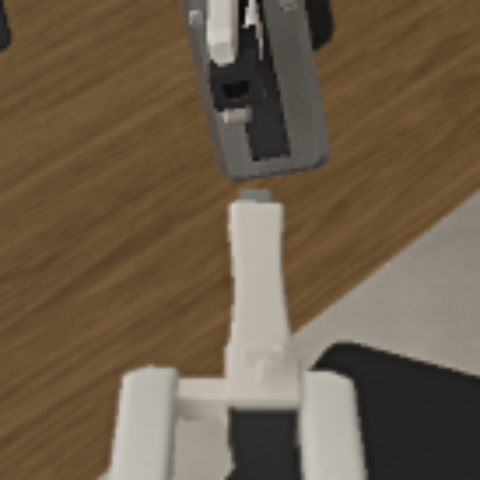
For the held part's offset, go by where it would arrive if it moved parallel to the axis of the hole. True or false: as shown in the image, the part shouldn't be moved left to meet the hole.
False
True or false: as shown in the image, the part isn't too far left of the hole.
True
